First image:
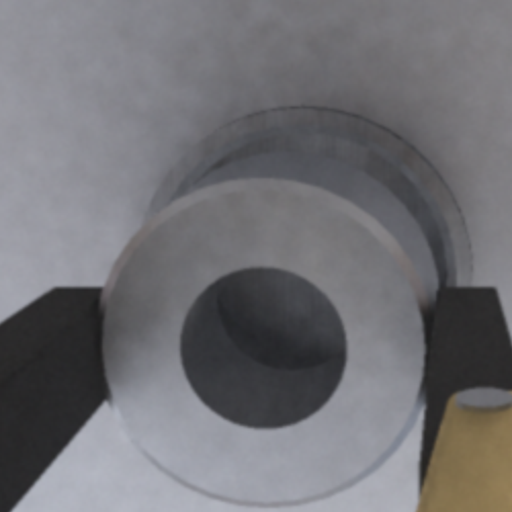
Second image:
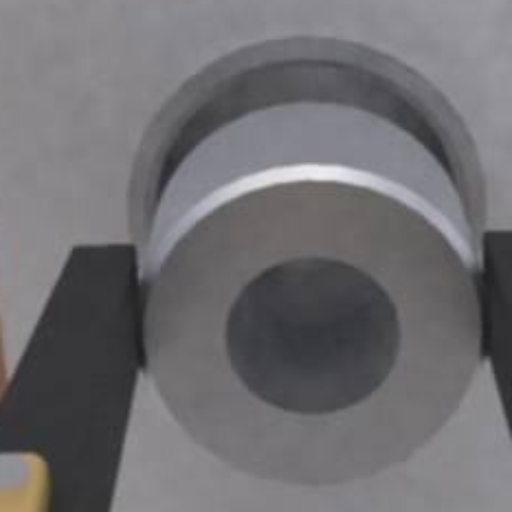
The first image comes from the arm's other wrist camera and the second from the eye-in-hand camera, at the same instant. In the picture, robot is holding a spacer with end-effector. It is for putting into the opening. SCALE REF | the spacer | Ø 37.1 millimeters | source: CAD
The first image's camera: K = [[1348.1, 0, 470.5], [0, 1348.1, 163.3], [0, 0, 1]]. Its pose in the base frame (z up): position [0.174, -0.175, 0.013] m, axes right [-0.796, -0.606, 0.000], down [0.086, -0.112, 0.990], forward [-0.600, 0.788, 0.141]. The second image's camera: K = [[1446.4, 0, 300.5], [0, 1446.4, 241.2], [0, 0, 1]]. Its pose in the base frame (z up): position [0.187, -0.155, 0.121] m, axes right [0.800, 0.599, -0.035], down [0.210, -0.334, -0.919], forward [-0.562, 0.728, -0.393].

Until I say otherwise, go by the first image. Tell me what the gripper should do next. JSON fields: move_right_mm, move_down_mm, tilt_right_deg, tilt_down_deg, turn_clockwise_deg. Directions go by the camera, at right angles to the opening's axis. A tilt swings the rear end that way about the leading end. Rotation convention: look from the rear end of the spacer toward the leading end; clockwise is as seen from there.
{"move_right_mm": 0.2, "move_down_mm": -0.2, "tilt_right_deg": 0, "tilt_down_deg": 0, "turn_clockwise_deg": 0}
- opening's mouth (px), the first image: [303, 276]
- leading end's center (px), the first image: [290, 299]
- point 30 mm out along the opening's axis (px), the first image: [270, 336]
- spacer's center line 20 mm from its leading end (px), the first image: [265, 344]
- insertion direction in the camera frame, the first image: [0.00, -0.14, 0.99]
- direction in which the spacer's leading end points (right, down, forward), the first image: [0.00, -0.14, 0.99]
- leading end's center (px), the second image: [309, 253]
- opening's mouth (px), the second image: [306, 216]
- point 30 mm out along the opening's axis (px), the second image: [311, 323]
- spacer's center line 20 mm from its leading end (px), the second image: [312, 330]
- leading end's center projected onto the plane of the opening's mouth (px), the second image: [308, 215]
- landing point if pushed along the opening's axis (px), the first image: [302, 277]
